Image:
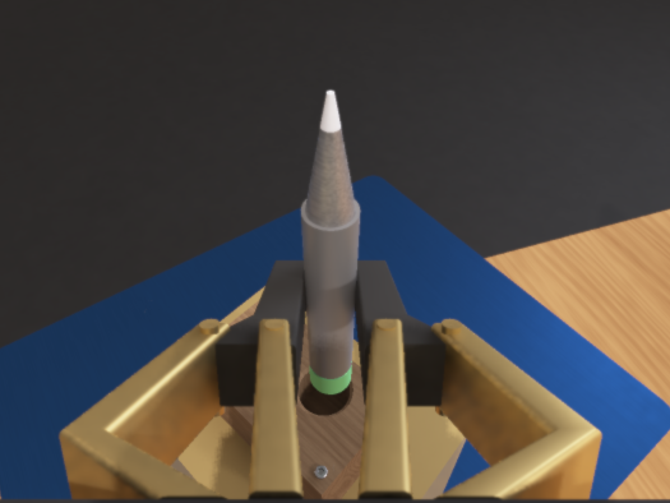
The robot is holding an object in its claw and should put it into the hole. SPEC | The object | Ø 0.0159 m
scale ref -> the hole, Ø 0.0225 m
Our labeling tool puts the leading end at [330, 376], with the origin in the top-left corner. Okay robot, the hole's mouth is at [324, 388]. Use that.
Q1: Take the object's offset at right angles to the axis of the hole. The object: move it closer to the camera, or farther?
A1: Farther

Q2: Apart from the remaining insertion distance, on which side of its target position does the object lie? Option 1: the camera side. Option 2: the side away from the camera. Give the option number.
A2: 1

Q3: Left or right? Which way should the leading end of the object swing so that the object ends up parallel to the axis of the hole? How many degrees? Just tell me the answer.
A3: 0°

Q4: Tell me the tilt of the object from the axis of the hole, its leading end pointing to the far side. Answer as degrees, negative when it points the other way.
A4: 0

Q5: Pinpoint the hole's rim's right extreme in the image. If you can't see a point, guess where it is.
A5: [349, 388]

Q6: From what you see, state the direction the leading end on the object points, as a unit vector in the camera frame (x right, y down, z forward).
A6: [0.00, 0.73, 0.68]

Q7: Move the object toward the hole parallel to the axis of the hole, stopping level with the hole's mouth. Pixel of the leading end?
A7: [330, 406]
